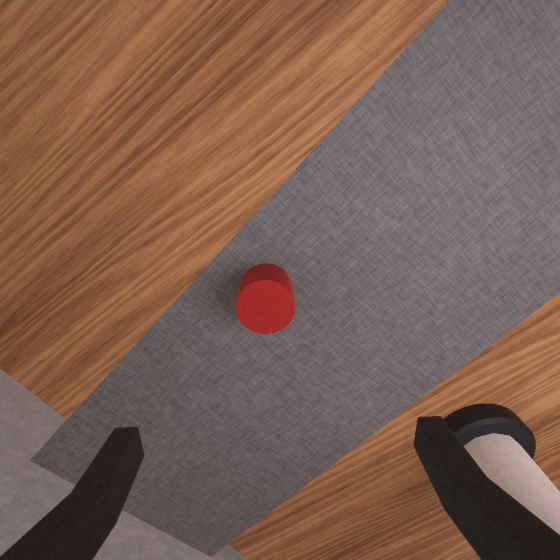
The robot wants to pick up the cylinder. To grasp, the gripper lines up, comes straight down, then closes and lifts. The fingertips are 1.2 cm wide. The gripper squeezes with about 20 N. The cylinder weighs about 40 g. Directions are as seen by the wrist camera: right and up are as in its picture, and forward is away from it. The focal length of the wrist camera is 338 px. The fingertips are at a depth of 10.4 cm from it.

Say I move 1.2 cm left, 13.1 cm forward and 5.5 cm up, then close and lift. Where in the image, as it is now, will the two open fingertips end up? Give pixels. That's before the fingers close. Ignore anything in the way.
[202, 271] and [323, 268]

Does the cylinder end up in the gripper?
No

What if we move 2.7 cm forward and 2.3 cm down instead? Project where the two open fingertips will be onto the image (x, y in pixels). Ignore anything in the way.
[169, 468] and [387, 460]

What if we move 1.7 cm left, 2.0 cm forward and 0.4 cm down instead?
[117, 427] and [348, 418]

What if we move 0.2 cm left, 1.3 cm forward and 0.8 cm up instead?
[151, 402] and [395, 393]
